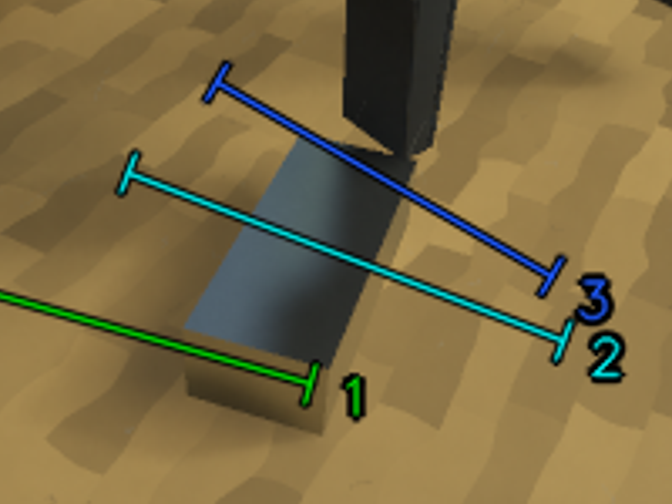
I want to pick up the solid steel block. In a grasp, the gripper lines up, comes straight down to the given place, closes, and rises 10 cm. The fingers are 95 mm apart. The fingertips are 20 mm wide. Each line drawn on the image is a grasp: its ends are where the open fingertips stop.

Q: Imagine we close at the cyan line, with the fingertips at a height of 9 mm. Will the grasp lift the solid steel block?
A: Yes
